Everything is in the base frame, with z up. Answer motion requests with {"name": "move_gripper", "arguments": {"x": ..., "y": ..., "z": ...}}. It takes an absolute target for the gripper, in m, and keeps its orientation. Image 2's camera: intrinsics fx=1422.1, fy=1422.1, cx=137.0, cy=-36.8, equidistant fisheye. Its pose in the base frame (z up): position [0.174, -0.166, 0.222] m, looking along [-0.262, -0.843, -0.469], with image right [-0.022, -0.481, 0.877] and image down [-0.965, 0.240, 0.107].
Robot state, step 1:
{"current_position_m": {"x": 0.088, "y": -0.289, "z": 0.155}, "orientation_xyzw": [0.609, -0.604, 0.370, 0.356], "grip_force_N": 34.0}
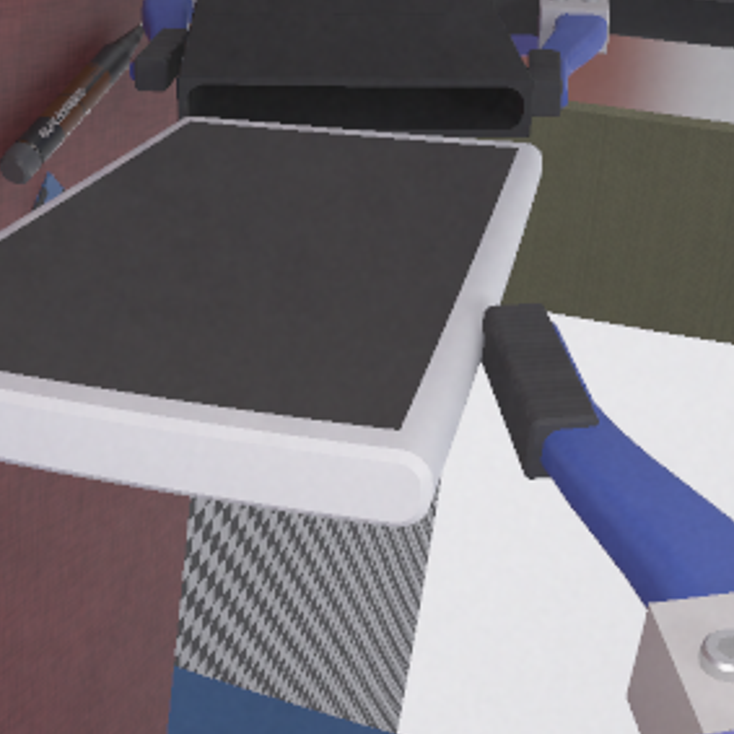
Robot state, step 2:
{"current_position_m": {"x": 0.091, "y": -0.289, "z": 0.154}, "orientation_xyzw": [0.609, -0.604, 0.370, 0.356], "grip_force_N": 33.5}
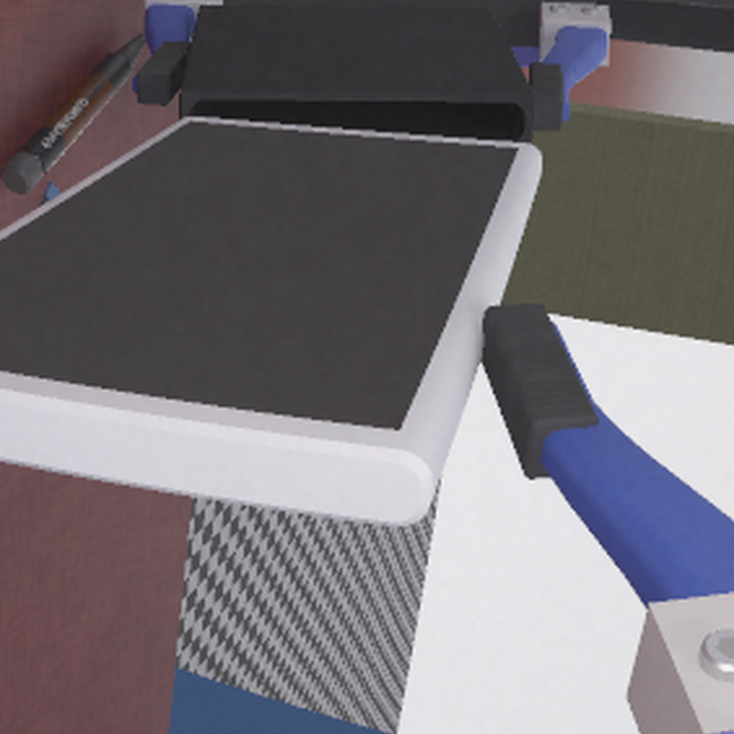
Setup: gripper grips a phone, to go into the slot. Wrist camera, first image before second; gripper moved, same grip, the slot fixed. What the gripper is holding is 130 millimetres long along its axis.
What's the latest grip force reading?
33.5 N

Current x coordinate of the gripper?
0.091 m

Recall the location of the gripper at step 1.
{"x": 0.088, "y": -0.289, "z": 0.155}

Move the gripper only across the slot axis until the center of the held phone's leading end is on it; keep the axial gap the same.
{"name": "move_gripper", "arguments": {"x": 0.085, "y": -0.290, "z": 0.156}}

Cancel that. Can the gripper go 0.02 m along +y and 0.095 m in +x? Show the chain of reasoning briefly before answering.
Now at {"x": 0.091, "y": -0.289, "z": 0.154}
Move by {"x": 0.095, "y": 0.020, "z": 0.000}
x: 0.091 + 0.095 = 0.186
y: -0.289 + 0.020 = -0.269
z: 0.154 + 0.000 = 0.154
Answer: {"name": "move_gripper", "arguments": {"x": 0.186, "y": -0.269, "z": 0.154}}
